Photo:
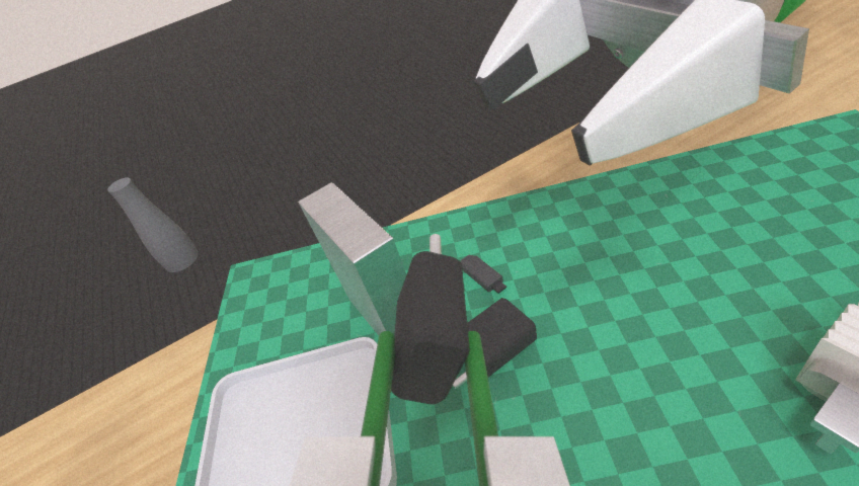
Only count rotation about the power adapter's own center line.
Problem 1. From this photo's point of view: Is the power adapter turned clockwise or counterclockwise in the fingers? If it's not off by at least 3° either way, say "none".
clockwise
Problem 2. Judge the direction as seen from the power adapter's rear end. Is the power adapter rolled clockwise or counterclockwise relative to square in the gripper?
clockwise
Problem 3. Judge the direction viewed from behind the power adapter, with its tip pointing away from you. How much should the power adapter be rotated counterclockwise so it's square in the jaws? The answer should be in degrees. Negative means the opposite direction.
17
